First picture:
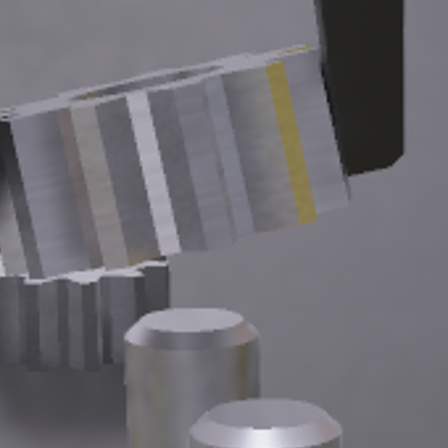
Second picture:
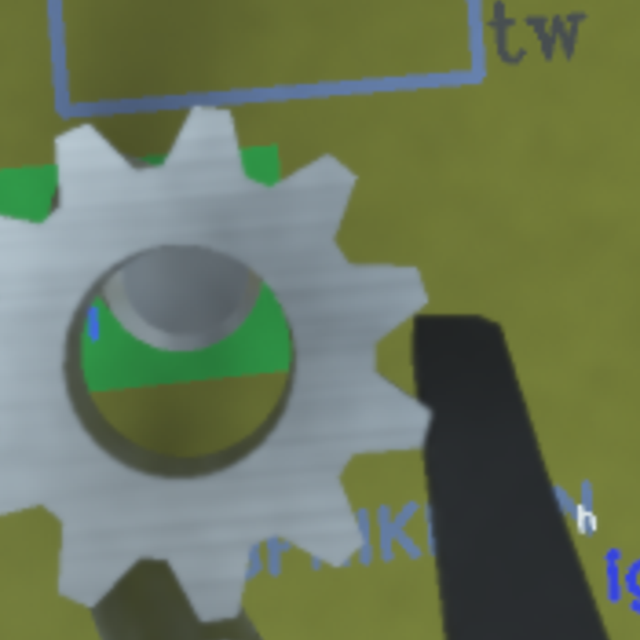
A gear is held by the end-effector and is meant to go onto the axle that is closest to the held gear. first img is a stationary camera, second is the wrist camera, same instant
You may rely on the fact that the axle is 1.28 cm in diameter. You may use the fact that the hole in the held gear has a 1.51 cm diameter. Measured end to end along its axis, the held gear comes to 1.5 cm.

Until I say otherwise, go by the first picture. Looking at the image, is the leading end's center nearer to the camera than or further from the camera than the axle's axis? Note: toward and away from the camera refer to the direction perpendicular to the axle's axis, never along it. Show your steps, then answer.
Leading end at (178, 237), axle at (191, 319)
Gap along the axis ≈ 9.0 mm
Pushed straight on, it lands at (181, 331)
Its miss has a component of 11.7 px nearer to the camera
Scale that way ≈ 2.44 px/mm
Offset = 11.7 / 2.44 = 4.8 mm
Answer: nearer
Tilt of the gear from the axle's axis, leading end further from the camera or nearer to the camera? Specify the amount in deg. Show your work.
If it were straight, the gear would be seen about 78° from end-on
It's seen about 84° from end-on
Its tail end leans 84 - 78 = 6° further from the camera, so its leading end points nearer to the camera
Answer: nearer, 6°
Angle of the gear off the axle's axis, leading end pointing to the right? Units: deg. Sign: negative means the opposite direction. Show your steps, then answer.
Leading end at (178, 237)
10 mm back along its center line: (155, 132)
If it were straight, that would be at (175, 131)
The difference has a component of 20.0 px to the left
At about 10.78 px/mm, that's 20.0 / 10.78 = 1.9 mm
Its tail end leans asin(1.9 / 10) = 11° that way, so its leading end points to the right
Answer: 11
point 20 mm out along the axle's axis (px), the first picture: (185, 112)
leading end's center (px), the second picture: (185, 350)
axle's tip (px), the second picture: (185, 271)
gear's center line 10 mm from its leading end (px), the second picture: (181, 357)
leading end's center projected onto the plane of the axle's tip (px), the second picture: (168, 332)
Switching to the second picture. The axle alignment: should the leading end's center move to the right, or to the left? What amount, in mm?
right, 1.4 mm
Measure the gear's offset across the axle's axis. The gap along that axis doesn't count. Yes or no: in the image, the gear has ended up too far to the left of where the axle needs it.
Yes
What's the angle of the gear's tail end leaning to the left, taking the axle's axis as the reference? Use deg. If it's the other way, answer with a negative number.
10
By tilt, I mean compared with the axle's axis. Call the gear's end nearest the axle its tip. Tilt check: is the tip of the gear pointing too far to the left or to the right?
right
